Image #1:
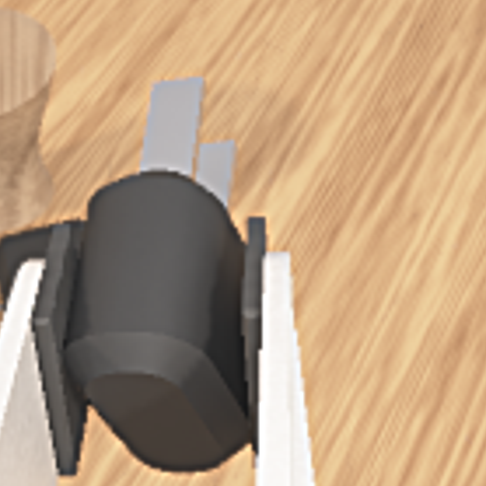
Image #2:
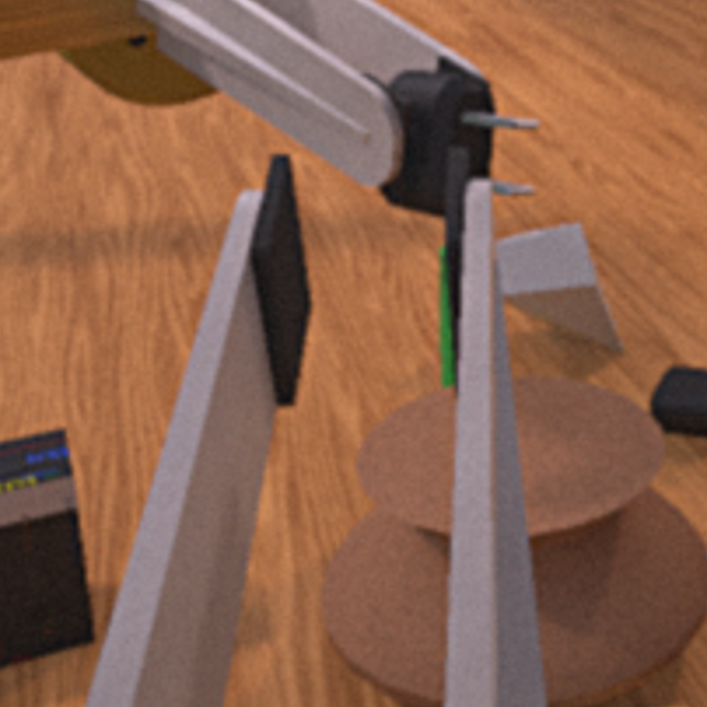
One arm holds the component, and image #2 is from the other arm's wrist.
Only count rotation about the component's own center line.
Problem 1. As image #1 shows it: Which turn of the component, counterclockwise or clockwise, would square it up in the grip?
Clockwise
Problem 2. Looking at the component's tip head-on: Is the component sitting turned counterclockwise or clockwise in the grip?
Clockwise
